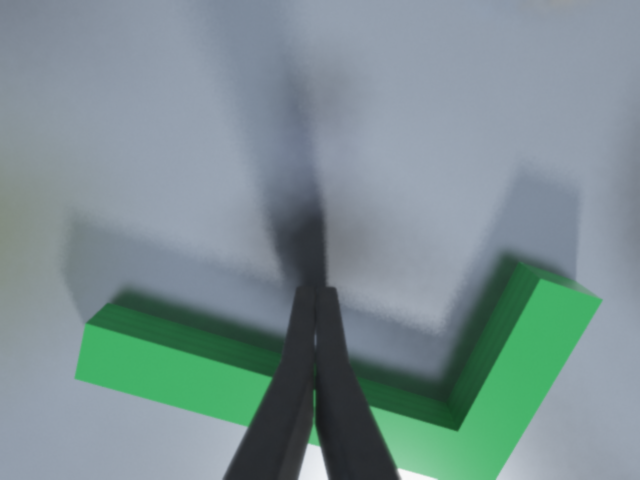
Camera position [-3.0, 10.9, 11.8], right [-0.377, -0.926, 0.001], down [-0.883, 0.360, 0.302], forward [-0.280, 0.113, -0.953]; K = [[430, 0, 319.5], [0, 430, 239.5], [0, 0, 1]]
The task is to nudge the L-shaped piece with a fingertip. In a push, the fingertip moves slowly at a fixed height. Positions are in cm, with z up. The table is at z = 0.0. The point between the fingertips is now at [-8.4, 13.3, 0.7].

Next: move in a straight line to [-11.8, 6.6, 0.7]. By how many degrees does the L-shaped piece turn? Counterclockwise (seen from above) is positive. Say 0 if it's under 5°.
-6

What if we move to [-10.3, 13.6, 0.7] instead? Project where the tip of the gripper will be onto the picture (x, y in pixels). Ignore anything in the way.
[328, 373]

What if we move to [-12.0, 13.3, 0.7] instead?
[359, 412]
